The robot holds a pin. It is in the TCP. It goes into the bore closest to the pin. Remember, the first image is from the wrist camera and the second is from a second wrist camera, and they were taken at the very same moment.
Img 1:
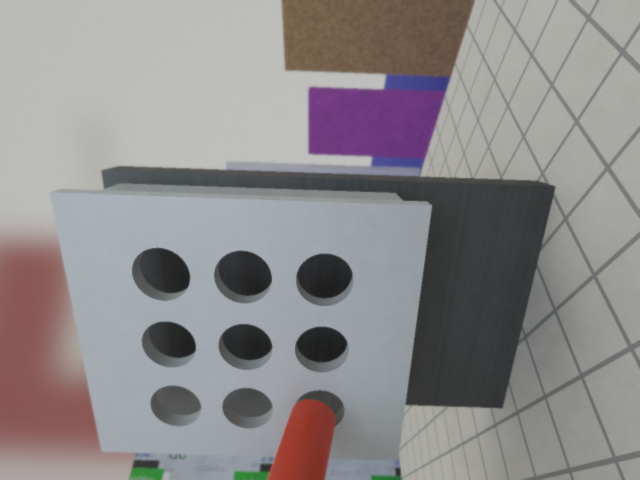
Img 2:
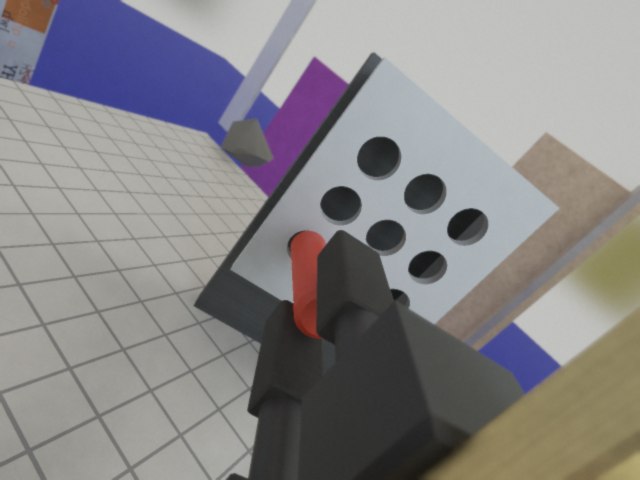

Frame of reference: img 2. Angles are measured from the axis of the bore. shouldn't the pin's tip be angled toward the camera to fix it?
yes
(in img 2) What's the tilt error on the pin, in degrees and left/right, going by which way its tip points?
5° left
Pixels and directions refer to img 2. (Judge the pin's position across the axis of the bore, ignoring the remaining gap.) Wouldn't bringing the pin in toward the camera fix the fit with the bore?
No
